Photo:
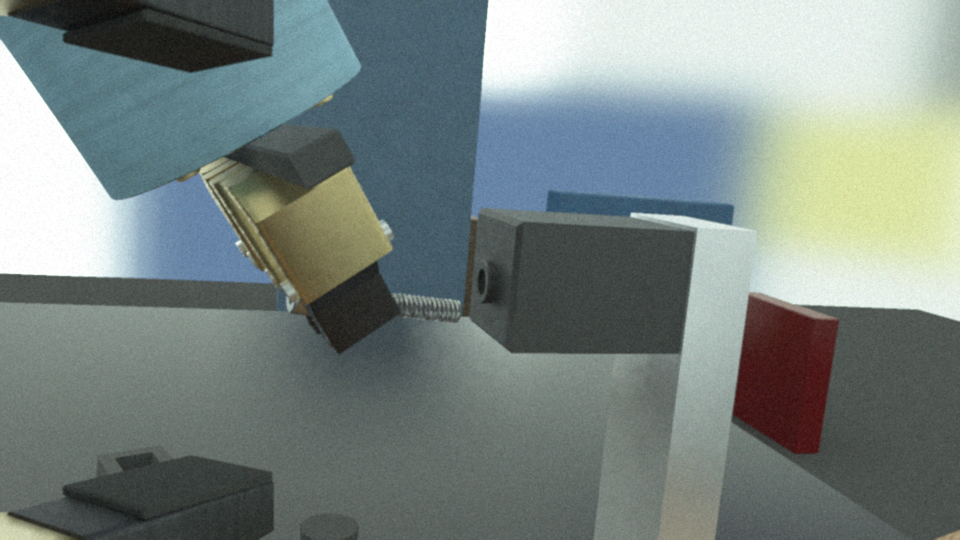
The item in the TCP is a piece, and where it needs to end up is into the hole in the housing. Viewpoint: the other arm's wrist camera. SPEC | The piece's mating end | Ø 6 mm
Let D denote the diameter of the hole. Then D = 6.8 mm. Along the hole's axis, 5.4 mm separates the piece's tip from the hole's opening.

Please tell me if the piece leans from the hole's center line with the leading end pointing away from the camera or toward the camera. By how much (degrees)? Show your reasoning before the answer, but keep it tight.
Leading end at (457, 311)
10 mm back along its center line: (421, 307)
If it were straight, that would be at (419, 311)
The difference has a component of 1.6 px toward the camera
At about 0.94 px/mm, that's 1.6 / 0.94 = 1.7 mm
Its tail end leans asin(1.7 / 10) = 10° that way, so its leading end points away from the camera
=> away, 10 deg

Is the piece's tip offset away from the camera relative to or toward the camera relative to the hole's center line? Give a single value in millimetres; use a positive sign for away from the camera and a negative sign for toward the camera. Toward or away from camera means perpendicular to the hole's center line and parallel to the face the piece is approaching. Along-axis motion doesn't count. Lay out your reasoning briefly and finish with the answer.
Leading end at (457, 311), hole at (481, 281)
Gap along the axis ≈ 5.4 mm
Pushed straight in, it lands at (477, 312)
Its miss has a component of 3.4 px away from the camera
Scale that way ≈ 1.19 px/mm
Offset = 3.4 / 1.19 = 2.9 mm
=> 2.9

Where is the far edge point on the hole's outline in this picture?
(477, 281)

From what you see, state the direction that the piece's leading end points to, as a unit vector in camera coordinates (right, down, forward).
[0.88, 0.12, 0.46]

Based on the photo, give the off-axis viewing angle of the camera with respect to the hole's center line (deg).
72 deg

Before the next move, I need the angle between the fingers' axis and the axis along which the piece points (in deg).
50 deg
